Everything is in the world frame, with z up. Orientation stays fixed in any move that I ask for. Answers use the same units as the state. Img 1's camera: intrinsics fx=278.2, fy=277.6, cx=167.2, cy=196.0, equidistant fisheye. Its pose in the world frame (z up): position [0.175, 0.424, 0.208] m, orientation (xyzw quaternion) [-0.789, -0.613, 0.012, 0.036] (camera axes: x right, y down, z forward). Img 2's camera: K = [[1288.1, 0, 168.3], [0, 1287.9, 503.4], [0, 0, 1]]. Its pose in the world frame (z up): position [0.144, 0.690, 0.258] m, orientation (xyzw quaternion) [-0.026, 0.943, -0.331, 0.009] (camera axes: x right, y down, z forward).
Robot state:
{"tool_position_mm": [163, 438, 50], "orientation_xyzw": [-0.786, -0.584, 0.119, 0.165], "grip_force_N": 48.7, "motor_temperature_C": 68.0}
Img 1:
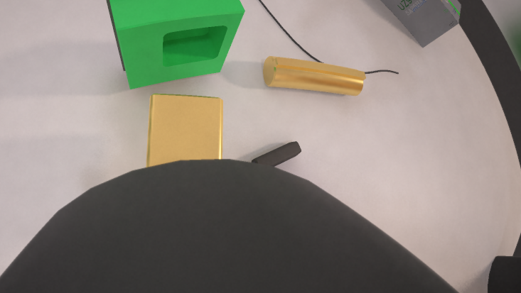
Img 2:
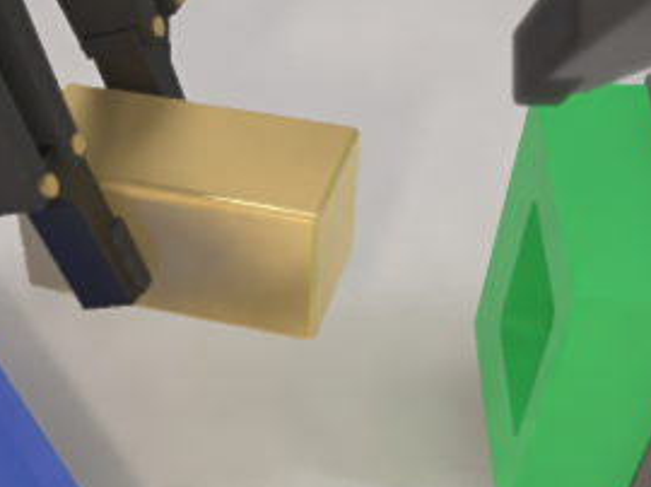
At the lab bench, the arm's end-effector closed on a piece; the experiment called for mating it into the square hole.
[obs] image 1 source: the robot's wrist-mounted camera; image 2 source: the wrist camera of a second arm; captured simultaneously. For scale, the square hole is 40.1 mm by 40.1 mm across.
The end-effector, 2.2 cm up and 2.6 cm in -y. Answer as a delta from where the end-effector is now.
[0, -26, 22]
